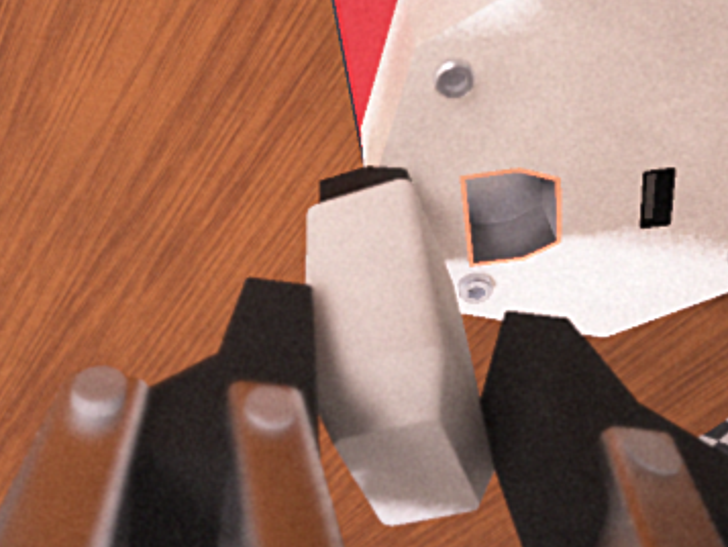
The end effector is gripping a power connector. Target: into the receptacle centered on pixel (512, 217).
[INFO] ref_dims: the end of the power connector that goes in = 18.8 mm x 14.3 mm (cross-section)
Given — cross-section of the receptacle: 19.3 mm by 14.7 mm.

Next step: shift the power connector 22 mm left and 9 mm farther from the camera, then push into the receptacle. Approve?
No. That move goes the wrong way. Turn the power connector 11° clockwise, as seen from its rear end. Move the power connector 22 mm right and 9 mm farther from the camera. Then slide it straight in.
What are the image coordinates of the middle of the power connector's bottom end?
[378, 208]
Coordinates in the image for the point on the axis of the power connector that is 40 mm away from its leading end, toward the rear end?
[402, 418]
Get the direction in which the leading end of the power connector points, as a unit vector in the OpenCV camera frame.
[0.04, -0.52, 0.85]
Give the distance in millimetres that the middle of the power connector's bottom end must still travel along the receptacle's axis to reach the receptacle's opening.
2 mm
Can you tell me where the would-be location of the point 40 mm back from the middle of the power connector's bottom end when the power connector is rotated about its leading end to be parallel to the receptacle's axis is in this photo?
[398, 417]
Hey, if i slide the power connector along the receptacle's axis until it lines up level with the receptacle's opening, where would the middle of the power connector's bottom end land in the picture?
[377, 203]
